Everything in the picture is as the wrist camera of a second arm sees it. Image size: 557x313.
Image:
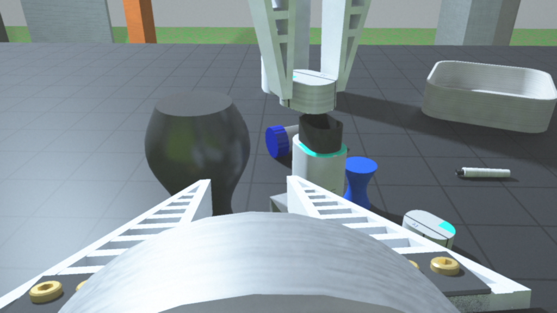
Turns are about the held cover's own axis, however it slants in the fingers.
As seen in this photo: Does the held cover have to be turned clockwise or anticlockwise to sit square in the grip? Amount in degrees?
clockwise, 22.8 degrees
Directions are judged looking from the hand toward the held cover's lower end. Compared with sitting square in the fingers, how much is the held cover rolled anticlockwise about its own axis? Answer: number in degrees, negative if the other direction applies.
22.8
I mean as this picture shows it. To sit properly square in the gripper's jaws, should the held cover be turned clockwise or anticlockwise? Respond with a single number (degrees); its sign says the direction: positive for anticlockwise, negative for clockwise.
-22.8
